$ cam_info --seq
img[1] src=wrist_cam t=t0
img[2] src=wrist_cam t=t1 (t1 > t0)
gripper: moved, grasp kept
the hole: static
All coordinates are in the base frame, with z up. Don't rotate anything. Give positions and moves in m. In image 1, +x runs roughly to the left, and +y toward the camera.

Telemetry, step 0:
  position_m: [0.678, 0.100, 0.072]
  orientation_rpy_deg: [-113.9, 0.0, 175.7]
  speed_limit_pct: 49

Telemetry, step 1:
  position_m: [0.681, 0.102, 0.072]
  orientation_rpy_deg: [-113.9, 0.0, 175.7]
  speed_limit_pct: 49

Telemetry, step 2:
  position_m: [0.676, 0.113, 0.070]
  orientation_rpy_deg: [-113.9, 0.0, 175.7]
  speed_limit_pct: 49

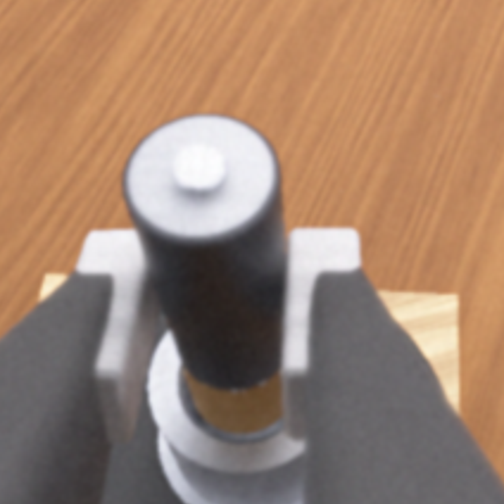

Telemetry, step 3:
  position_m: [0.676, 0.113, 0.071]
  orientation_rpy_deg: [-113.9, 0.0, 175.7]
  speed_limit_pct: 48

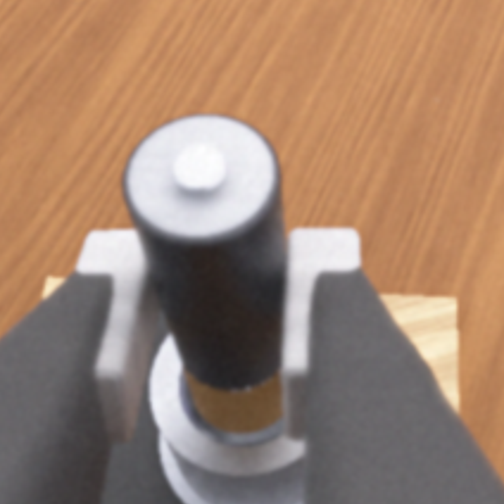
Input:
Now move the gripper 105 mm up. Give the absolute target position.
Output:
[0.676, 0.113, 0.176]

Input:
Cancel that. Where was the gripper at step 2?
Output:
[0.676, 0.113, 0.070]
